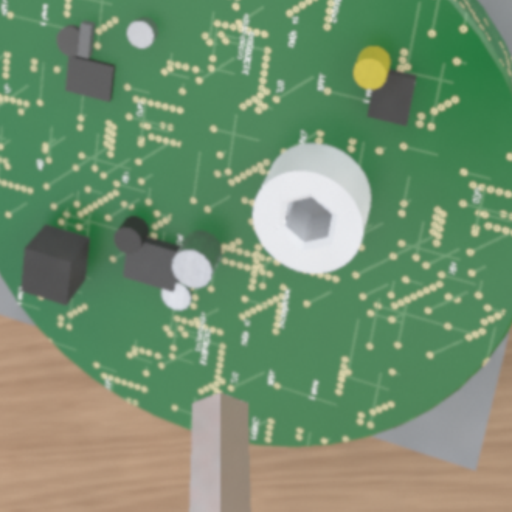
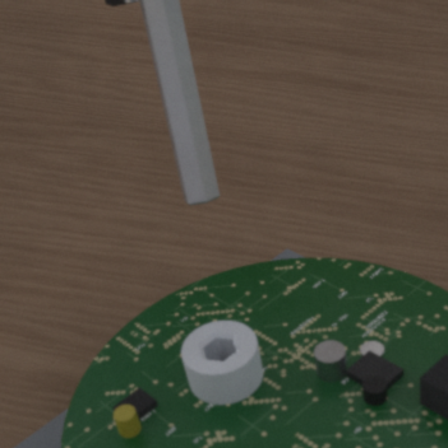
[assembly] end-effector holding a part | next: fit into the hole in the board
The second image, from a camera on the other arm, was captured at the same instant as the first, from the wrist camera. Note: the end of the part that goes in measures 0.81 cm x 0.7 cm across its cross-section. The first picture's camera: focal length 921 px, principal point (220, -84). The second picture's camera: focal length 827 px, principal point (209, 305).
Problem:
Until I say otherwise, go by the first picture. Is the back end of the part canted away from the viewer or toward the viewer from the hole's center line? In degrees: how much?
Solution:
10° away
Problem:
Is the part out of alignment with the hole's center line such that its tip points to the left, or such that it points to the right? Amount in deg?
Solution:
19° left
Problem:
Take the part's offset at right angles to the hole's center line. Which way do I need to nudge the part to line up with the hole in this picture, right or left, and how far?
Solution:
Right, 2.1 mm
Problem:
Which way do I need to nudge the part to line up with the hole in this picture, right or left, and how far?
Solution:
Right, 2.1 mm
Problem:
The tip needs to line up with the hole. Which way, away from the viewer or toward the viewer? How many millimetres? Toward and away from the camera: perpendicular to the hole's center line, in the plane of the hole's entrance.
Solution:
3.1 mm toward
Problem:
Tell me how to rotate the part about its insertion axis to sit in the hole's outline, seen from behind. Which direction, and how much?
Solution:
Clockwise, 6 degrees
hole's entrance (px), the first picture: (306, 222)
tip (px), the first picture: (220, 410)
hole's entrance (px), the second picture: (219, 346)
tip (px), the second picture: (202, 200)
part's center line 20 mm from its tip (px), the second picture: (182, 106)
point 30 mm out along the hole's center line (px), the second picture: (196, 251)
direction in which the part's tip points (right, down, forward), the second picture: [0.21, 0.93, 0.32]
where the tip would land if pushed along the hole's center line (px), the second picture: (233, 345)
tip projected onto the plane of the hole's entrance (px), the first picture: (290, 232)
